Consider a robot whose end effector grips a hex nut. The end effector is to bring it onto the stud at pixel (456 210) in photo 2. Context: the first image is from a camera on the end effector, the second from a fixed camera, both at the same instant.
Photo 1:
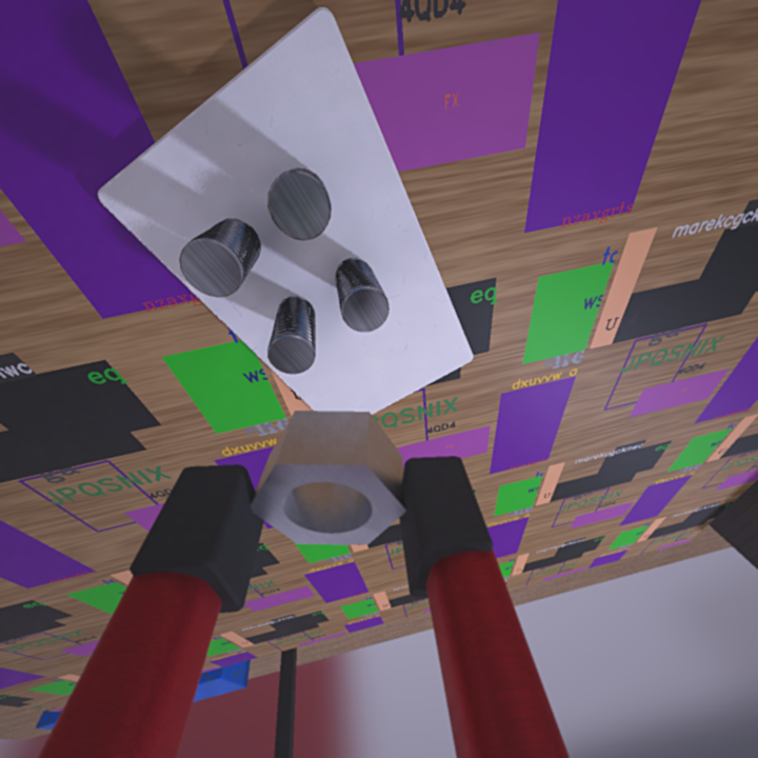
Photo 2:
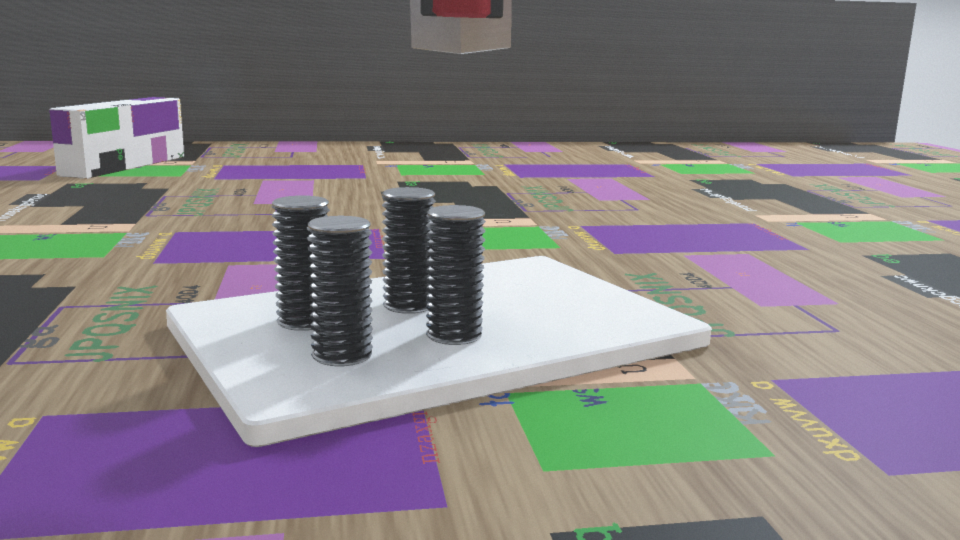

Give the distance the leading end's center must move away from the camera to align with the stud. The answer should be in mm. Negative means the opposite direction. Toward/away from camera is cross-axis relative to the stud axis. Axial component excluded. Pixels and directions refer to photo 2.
-12.3
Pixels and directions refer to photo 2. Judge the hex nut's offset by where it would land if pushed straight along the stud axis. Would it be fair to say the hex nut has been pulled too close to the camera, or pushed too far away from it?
pushed
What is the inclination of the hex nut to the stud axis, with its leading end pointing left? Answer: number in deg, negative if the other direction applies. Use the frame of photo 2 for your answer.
-1.7
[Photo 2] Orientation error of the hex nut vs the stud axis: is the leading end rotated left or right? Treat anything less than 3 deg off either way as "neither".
neither
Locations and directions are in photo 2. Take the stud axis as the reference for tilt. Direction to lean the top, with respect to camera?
Away from the camera.
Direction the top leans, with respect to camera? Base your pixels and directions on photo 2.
Toward the camera.
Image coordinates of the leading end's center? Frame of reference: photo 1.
(336, 453)
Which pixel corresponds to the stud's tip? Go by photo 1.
(291, 356)
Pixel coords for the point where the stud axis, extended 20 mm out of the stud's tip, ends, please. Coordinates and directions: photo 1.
(287, 393)
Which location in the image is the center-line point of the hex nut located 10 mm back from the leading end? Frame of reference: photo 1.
(330, 492)
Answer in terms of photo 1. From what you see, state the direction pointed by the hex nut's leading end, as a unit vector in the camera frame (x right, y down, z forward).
[0.00, -0.57, 0.82]
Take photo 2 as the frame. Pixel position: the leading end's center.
(461, 42)
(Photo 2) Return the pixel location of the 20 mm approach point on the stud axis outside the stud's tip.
(457, 135)
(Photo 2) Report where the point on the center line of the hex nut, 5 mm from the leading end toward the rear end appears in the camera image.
(461, 23)
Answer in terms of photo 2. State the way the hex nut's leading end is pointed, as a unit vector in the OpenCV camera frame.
[0.00, 0.90, 0.44]
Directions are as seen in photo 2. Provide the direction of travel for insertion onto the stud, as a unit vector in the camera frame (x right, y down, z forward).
[-0.02, 0.96, 0.28]
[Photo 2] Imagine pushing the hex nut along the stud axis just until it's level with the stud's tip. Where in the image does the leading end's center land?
(458, 201)
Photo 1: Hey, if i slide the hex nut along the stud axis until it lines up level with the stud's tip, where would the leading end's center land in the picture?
(329, 354)
